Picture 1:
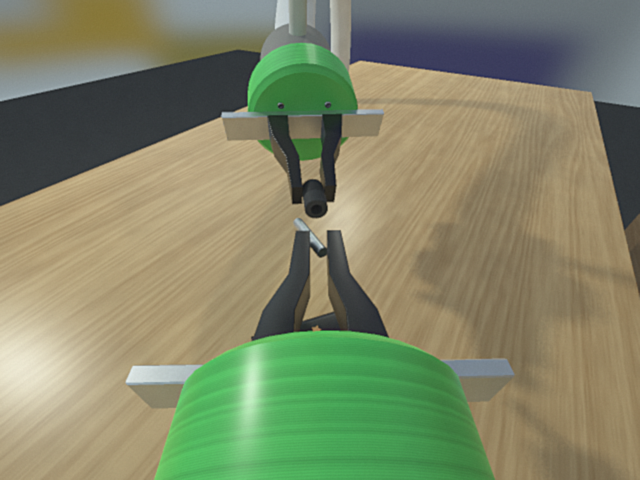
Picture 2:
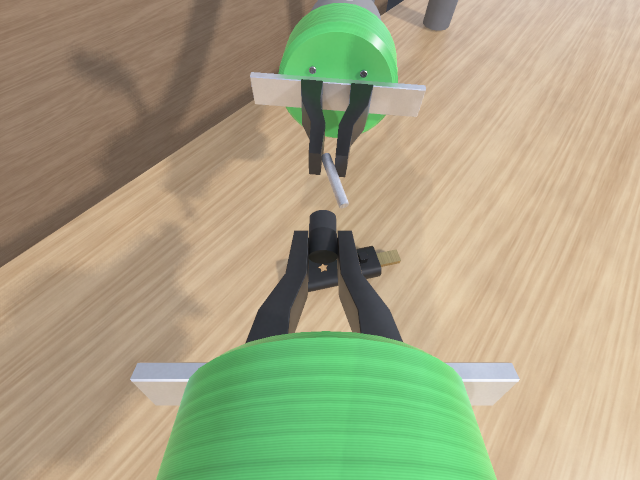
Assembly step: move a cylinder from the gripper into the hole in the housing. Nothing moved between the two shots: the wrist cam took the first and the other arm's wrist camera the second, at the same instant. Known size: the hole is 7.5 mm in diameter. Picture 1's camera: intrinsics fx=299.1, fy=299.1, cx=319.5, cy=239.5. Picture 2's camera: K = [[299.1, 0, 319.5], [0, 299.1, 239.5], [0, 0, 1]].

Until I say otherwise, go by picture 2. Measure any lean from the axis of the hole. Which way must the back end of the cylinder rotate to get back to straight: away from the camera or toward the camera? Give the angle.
Away from the camera, 11°

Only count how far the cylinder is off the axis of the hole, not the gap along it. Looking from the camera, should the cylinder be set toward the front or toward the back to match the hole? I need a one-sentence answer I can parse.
It should be set toward the front.

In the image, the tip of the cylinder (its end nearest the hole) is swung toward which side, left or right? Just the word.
right

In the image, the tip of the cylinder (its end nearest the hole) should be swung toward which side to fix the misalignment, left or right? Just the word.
left

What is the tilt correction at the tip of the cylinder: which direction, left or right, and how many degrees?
Left, 16°

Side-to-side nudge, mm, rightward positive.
-11.7 mm

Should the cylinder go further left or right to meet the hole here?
left

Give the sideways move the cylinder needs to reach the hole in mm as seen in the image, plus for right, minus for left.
-11.7 mm
